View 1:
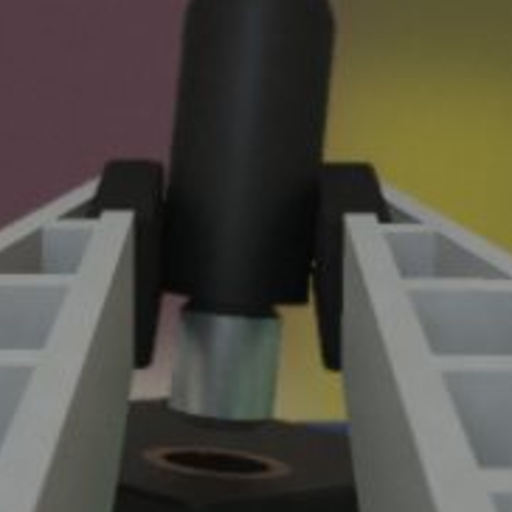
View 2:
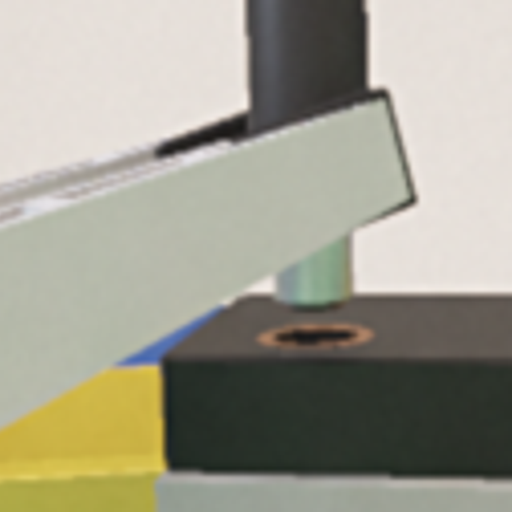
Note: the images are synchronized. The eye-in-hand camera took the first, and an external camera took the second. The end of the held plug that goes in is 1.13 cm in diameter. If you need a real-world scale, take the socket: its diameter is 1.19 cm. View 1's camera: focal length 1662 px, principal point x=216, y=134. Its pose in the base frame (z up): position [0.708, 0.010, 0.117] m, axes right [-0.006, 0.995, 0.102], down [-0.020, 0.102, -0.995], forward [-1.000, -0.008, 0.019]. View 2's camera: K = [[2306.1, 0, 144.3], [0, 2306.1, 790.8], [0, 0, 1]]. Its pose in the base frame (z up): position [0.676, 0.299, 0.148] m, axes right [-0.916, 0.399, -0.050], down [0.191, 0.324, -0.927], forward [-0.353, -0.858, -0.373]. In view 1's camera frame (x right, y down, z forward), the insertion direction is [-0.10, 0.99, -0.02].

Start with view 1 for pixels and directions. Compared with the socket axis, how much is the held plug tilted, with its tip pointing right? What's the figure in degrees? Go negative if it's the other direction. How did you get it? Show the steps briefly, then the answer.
Tip at x=219, y=425
30 mm back along its center line: x=247, y=149
If it were straight, that would be at x=248, y=149
The difference has a component of 0.9 px left
At about 9.28 px/mm, that's 0.9 / 9.28 = 0.1 mm
Its back end leans asin(0.1 / 30) = 0° that way
Answer: 0
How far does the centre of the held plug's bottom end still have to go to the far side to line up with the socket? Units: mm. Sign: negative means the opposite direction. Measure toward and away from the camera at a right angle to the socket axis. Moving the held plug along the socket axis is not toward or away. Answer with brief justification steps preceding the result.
View 1: tip at x=219, y=425, socket at x=216, y=462
View 2: tip at x=314, y=307, socket at x=315, y=336
Let g be the gap along the axis, d the offset away from view 1's camera, and s the offset to the right in view 1
s ≈ -0.1 mm
In view 1 it looks 3.9 mm out along the axis: 0.98 g + 0.18 d = 3.9
In view 2 it looks -0.1 mm across the axis (right is positive): 0.89 d + 0.45 s = -0.1
Solving: g = 4.0 mm, d = -0.1 mm
Answer: 0.1
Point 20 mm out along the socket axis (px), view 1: x=235, y=278
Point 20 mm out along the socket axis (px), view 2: x=312, y=189
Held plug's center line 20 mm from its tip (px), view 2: x=310, y=159
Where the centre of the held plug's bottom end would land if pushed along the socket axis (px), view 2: x=315, y=336
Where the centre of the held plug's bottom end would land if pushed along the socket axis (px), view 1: x=215, y=462
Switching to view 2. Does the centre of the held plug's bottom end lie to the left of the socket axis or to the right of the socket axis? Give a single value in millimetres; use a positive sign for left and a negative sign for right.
0.1
